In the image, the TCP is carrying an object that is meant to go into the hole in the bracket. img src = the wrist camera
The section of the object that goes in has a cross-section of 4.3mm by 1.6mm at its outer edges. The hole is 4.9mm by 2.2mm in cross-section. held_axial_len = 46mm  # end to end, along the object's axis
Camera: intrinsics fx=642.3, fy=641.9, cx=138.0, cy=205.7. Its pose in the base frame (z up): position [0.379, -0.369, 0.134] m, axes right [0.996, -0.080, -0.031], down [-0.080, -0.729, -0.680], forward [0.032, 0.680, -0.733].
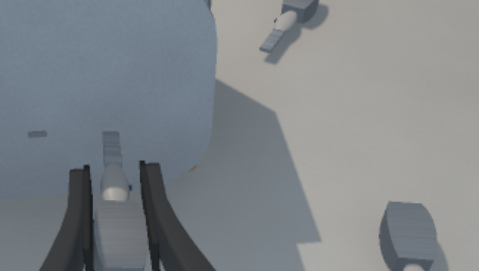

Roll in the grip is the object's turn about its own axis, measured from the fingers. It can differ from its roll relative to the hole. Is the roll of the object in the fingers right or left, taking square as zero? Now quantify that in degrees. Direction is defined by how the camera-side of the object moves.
right, 9°

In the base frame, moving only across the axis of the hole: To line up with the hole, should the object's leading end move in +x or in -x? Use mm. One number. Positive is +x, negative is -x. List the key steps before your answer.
Move right ≈ -18.9 mm, along [1.00, 0.00, -0.09]
Move away from the camera ≈ 2.5 mm, along [-0.09, 0.00, -1.00]
x: -18.9 × 1.0 + 2.5 × -0.09 = -19.1 mm
=> -19.1

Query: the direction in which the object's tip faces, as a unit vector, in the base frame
[0.00, 1.00, 0.00]

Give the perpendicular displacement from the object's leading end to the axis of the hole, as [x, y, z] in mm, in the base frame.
[-19.1, 0.0, -0.8]

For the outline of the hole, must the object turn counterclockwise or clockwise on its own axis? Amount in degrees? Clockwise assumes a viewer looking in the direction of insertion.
counterclockwise, 9°

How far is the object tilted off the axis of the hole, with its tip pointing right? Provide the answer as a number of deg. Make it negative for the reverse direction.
0

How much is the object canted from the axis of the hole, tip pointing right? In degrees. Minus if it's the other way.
0

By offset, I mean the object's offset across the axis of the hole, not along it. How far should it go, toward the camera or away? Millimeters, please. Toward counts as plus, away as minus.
-2.5 mm

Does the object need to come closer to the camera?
No.
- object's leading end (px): [110, 133]
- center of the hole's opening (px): [37, 134]
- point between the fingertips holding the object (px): [115, 179]
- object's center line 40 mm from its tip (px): [120, 253]
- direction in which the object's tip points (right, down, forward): [-0.08, -0.73, 0.68]
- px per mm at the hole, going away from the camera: 2.9
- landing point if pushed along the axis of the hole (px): [110, 126]
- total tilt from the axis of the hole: 0°
